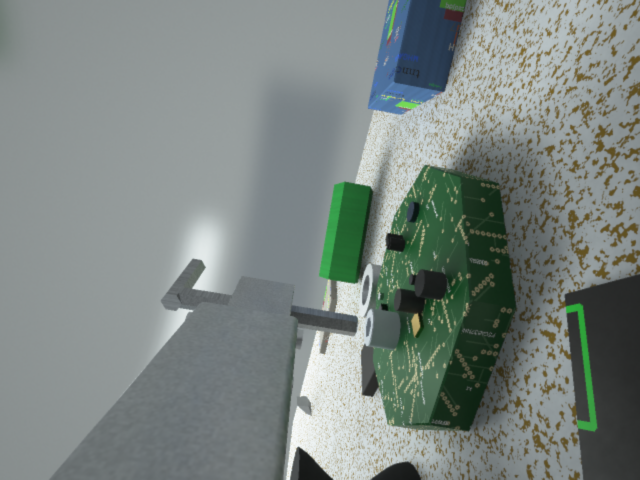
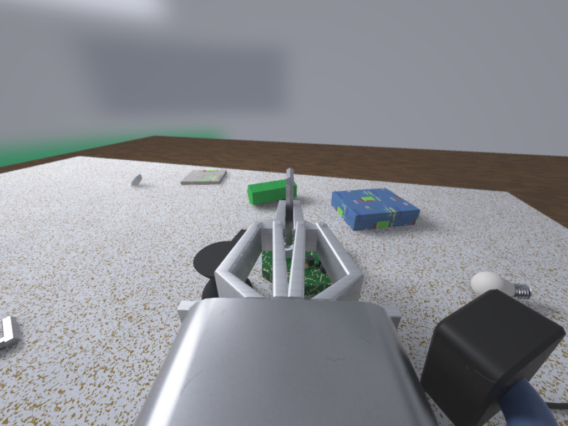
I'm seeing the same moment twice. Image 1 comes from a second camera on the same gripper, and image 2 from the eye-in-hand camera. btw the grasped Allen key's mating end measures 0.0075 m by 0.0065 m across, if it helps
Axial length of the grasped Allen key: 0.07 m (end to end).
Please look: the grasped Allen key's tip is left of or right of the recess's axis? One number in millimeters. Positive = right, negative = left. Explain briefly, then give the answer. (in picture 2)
Leading end at (289, 244), recess at (287, 246)
Gap along the axis ≈ 5.3 mm
Pushed straight in, it lands at (288, 248)
Its miss has a component of 1.8 px right
Scale that way ≈ 1.0 px/mm
Offset = 1.8 / 1.0 = 1.8 mm
Answer: 1.8
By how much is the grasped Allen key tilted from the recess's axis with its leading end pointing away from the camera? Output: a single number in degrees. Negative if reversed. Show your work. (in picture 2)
Leading end at (289, 244)
50 mm back along its center line: (289, 197)
If it were straight, that would be at (289, 197)
The difference has a component of 0.0 px farther from the camera
At about 0.46 px/mm, that's 0.0 / 0.46 = 0.0 mm
Its tail end leans asin(0.0 / 50) = 0° that way
Answer: 0
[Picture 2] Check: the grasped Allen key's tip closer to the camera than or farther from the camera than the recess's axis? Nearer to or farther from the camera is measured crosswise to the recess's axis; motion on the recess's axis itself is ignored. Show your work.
Picture 2: leading end at (289, 244), recess at (287, 246)
Picture 1: leading end at (356, 326), recess at (368, 326)
Let g be the gap along the axis, d the offset away from picture 2's camera, and s the offset to the right in picture 2
s ≈ 1.8 mm
In picture 2 it looks 2.2 mm out along the axis: 0.8 g + 0.6 d = 2.2
In picture 1 it looks 0.5 mm across the axis (down is positive): -0.59 d - 0.81 s = 0.5
Solving: g = 5.2 mm, d = -3.3 mm
Answer: Closer
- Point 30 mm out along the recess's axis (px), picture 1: (289, 314)
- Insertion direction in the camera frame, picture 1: [0.98, 0.17, 0.04]
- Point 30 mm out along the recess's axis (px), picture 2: (287, 220)
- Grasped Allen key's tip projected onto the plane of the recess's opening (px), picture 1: (370, 328)
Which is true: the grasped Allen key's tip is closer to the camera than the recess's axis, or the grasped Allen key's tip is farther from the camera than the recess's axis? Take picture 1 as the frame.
Closer
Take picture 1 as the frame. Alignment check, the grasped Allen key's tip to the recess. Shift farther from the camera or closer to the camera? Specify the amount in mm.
3.8 mm farther
